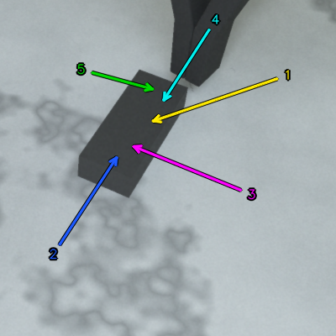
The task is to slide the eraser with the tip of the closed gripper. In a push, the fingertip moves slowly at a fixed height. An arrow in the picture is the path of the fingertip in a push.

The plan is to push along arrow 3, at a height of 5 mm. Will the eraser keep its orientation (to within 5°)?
No.
